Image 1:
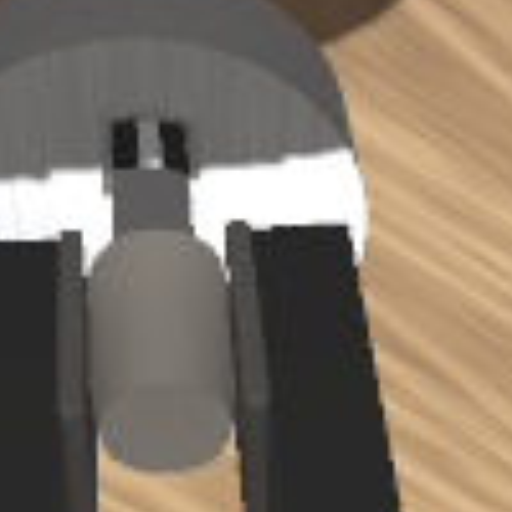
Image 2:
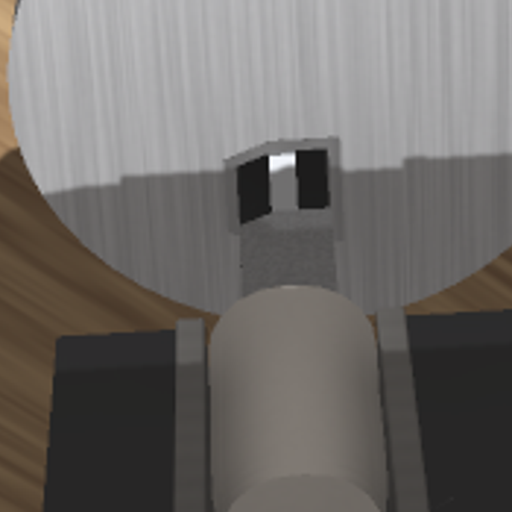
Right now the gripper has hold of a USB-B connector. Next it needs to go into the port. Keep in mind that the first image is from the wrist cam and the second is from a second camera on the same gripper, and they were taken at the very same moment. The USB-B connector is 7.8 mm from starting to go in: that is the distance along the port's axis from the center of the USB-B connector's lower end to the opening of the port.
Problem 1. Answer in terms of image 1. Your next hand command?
It's lined up and straight, so guide it straight in.
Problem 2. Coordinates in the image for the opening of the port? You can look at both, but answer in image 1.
[149, 152]
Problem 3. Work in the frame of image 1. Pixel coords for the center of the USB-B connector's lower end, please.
[151, 198]
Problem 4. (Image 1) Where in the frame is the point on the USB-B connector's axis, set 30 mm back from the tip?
[164, 409]
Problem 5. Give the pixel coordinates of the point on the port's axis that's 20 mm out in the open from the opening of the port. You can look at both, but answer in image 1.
[156, 278]
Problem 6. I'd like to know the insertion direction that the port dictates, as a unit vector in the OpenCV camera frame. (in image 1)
[-0.05, -0.45, 0.89]
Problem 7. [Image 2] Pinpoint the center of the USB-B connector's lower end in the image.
[287, 250]
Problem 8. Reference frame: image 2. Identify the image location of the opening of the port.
[283, 193]
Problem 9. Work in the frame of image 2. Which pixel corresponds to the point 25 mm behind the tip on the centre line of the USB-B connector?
[298, 461]
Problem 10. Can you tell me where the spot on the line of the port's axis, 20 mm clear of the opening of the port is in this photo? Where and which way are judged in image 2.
[292, 346]
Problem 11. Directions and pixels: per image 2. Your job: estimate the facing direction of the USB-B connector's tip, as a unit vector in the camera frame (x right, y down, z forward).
[-0.05, -0.45, 0.89]
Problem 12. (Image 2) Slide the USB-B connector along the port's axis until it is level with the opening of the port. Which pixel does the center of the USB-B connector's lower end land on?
[284, 193]
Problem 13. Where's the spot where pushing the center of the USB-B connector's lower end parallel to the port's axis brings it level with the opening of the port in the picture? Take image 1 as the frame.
[149, 151]
